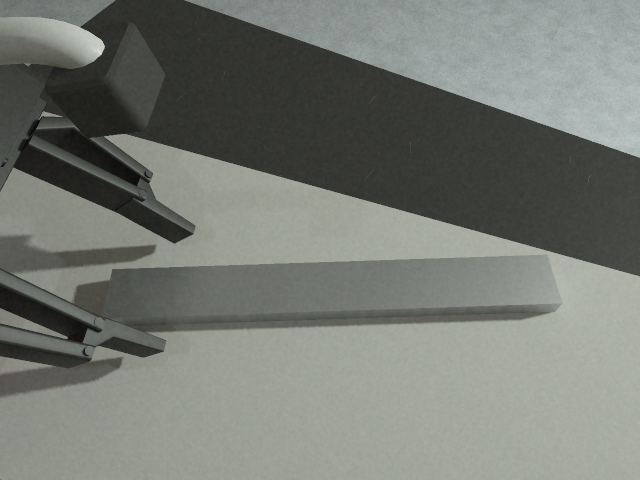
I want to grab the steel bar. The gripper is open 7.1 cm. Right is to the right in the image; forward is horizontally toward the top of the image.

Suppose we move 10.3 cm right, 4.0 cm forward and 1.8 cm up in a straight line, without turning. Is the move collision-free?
Yes
